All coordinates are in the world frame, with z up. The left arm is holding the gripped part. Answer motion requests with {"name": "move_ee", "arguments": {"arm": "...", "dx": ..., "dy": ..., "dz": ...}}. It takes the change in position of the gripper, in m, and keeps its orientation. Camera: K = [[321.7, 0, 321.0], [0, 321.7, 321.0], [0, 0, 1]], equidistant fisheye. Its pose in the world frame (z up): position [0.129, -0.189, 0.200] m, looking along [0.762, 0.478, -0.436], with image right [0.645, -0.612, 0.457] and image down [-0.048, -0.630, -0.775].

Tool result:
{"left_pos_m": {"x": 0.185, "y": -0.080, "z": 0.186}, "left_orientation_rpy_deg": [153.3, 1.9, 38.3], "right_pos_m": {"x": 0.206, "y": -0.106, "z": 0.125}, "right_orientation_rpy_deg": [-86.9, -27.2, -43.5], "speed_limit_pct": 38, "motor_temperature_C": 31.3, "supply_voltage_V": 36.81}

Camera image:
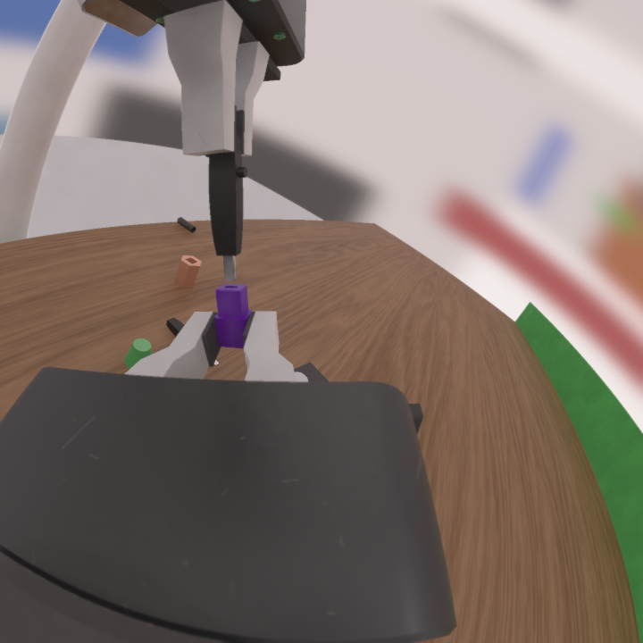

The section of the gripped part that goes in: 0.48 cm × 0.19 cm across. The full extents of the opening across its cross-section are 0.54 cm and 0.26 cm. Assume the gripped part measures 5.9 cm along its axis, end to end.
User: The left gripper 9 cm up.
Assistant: {"name": "move_ee", "arguments": {"arm": "left", "dx": 0.000, "dy": 0.000, "dz": 0.090}}
